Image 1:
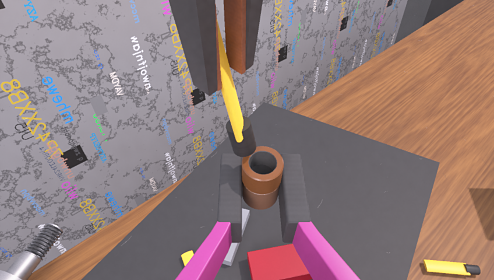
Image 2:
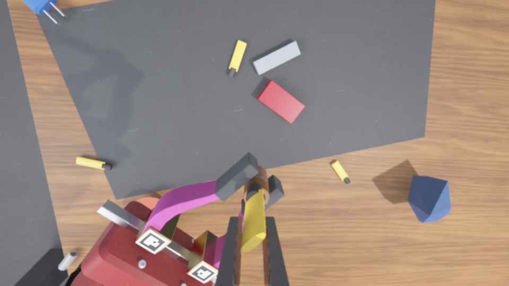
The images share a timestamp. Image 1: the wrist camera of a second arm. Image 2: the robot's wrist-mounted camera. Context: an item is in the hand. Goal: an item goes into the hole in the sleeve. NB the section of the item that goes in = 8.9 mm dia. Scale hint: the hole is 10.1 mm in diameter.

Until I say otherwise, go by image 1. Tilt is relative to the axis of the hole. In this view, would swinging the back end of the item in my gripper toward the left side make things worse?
Yes
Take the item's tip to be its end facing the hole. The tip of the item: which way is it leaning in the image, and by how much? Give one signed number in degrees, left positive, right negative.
-12.0°
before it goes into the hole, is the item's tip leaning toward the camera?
yes
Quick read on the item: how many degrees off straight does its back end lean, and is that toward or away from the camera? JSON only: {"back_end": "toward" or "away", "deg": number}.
{"back_end": "away", "deg": 8.2}
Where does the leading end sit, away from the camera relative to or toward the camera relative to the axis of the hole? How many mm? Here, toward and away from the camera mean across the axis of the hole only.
4.1 mm away
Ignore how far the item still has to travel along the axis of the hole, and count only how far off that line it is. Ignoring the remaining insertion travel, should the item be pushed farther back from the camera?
No.
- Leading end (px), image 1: [244, 148]
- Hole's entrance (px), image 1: [262, 162]
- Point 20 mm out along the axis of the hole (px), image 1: [266, 127]
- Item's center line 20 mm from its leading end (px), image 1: [233, 106]
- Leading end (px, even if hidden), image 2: [254, 189]
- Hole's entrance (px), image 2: [256, 197]
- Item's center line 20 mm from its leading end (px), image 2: [254, 206]
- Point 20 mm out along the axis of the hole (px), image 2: [257, 223]
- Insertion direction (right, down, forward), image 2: [0.00, -0.45, 0.89]
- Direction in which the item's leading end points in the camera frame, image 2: [0.02, -0.21, 0.98]
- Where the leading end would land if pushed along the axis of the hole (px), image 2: [254, 187]
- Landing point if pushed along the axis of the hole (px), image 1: [244, 152]
